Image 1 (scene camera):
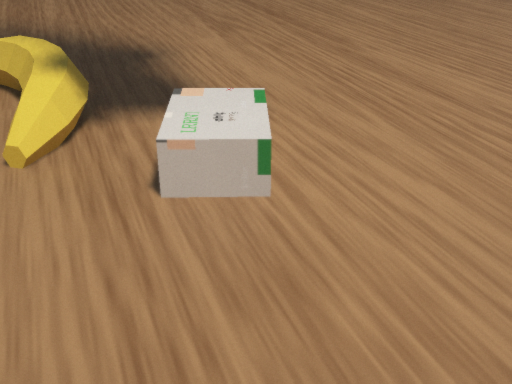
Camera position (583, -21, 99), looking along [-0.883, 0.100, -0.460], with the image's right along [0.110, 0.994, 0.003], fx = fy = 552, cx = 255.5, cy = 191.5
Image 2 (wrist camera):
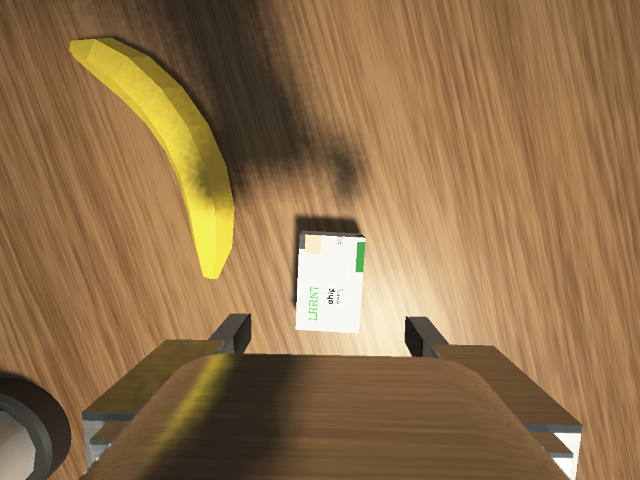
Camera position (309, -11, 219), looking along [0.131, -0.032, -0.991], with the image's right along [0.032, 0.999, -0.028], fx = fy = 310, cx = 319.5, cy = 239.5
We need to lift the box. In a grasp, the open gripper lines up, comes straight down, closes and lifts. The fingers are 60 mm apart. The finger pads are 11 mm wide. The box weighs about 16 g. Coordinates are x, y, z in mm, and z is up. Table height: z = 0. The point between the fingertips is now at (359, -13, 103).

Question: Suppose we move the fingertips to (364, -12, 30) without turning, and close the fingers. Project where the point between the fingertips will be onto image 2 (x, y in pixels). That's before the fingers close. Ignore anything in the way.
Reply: (329, 288)

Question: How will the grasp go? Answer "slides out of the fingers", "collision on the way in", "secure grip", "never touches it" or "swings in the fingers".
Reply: never touches it

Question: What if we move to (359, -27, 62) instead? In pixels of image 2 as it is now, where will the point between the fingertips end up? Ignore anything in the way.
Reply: (301, 295)

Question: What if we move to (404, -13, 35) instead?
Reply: (330, 352)
